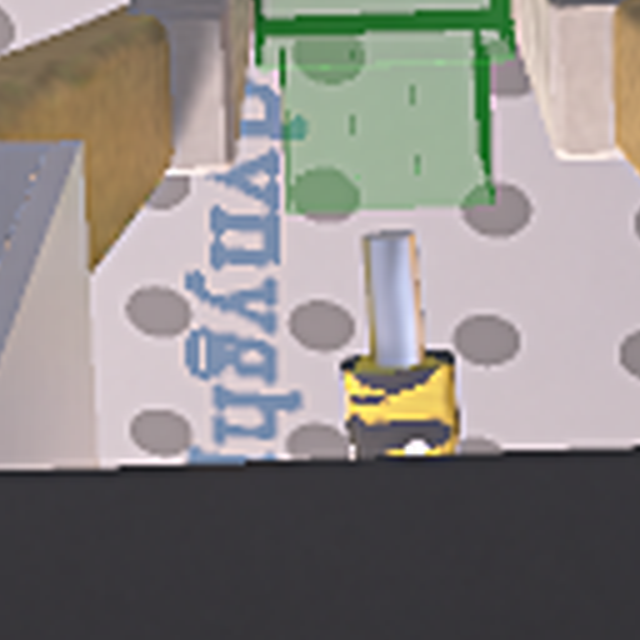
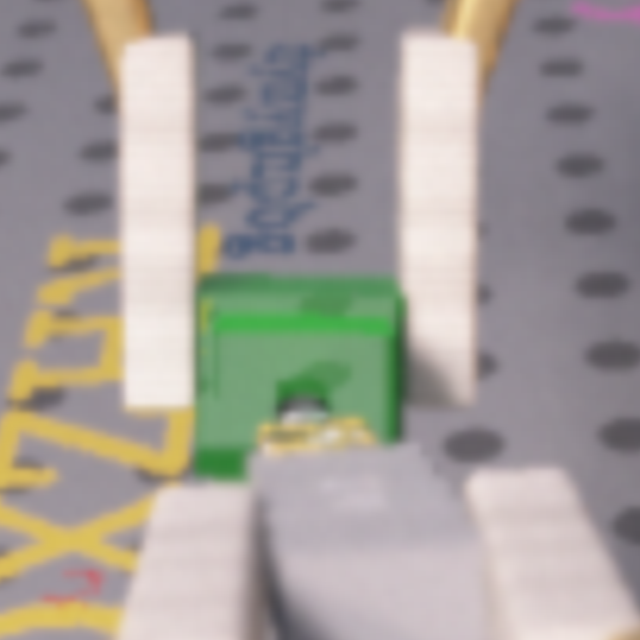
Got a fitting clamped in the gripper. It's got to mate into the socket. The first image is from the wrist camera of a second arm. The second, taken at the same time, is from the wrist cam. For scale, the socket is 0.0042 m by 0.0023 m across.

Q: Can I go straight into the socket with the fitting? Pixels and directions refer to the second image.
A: No. Swing the fitting's tail end 2° left, pivoting on its leading end. Roll it 4° clockwise, as seen from its tail end. Then guide it straight in.

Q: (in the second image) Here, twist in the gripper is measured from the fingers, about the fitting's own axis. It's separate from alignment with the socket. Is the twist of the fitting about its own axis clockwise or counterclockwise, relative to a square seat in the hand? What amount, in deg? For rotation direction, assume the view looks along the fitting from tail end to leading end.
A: Hard to tell from this view: probably between 18° clockwise and 12° counterclockwise. A closer look or another angle would help.
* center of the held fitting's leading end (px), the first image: (388, 234)
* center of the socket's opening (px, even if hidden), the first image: (386, 179)
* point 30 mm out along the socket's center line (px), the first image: (401, 606)
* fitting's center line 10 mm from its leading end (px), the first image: (399, 378)
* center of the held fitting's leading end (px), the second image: (305, 421)
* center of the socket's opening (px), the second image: (304, 411)
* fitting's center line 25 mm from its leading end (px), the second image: (334, 487)
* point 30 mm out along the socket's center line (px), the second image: (317, 502)
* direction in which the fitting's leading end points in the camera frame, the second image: [-0.08, -0.05, 1.00]
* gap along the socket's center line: 3.8 mm
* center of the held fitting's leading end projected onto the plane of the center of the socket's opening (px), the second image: (304, 411)
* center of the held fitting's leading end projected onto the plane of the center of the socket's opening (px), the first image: (386, 179)

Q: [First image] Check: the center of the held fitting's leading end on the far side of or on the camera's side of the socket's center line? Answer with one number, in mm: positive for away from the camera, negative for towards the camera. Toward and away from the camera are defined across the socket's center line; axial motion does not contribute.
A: 0.0

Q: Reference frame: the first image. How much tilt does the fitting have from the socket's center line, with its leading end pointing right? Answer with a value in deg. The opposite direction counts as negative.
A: -2

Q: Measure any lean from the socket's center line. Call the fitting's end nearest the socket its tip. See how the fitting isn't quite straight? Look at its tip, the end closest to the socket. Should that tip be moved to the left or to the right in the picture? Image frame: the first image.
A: Right
